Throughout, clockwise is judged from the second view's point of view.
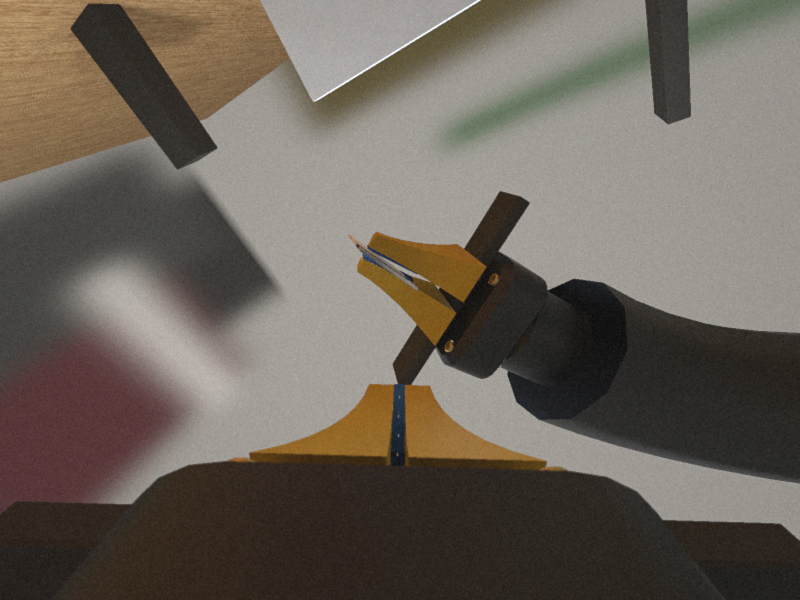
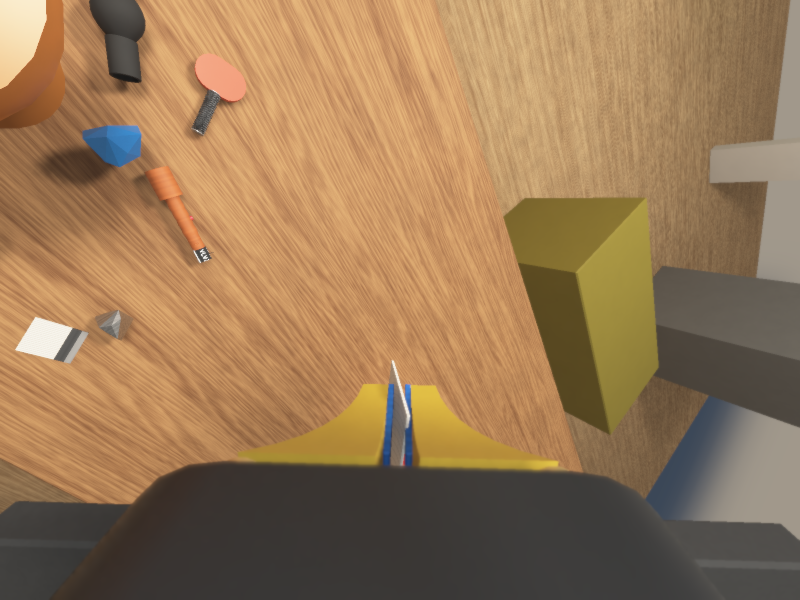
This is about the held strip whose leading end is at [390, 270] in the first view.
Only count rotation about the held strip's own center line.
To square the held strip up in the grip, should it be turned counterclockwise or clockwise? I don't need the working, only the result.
Clockwise

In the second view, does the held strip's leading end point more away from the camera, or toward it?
Away
